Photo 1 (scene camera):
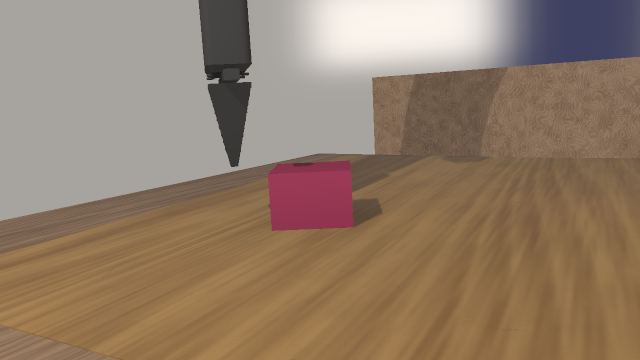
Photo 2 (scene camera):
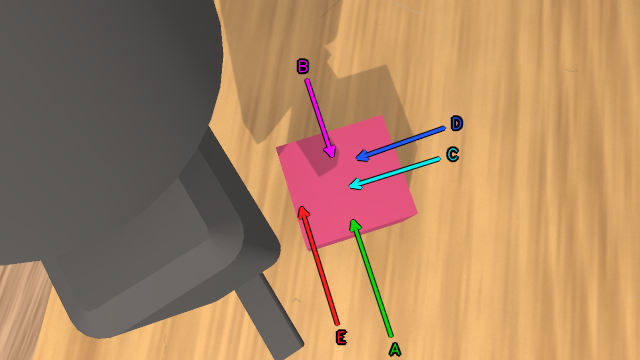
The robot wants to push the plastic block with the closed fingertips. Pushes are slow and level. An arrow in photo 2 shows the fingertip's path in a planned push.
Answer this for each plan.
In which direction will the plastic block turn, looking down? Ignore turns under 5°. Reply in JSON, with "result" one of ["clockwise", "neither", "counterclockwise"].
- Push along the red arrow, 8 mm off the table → {"result": "clockwise"}
